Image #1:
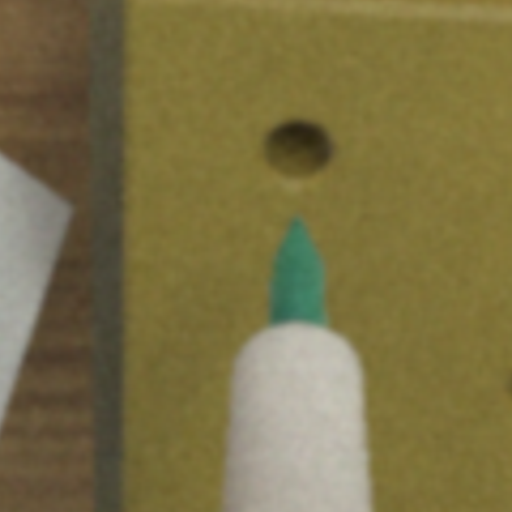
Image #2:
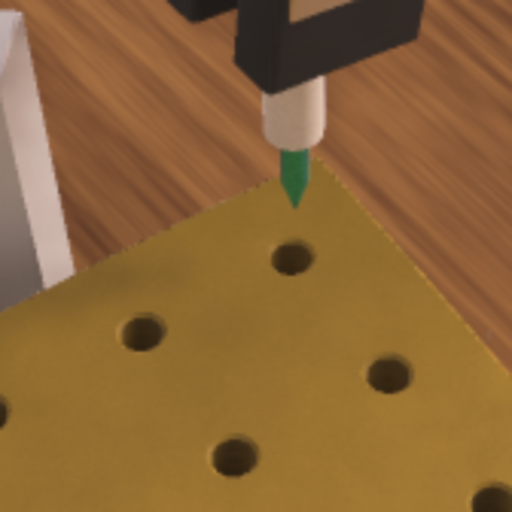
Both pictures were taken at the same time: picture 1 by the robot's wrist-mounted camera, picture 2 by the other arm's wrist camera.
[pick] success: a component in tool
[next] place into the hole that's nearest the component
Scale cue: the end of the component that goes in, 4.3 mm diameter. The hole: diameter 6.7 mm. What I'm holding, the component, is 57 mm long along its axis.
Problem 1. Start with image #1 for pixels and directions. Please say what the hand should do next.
Move the component 1.1 mm to the far side. Then slide it straight in.
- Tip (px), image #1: (297, 217)
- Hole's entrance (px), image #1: (297, 154)
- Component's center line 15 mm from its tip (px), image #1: (296, 345)
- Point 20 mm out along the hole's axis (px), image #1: (297, 296)
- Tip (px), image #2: (295, 207)
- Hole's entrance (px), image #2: (291, 256)
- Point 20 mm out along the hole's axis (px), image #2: (288, 174)
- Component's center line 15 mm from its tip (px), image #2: (294, 142)
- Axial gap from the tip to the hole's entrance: 11.4 mm
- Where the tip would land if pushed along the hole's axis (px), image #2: (296, 253)
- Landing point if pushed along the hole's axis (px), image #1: (297, 144)
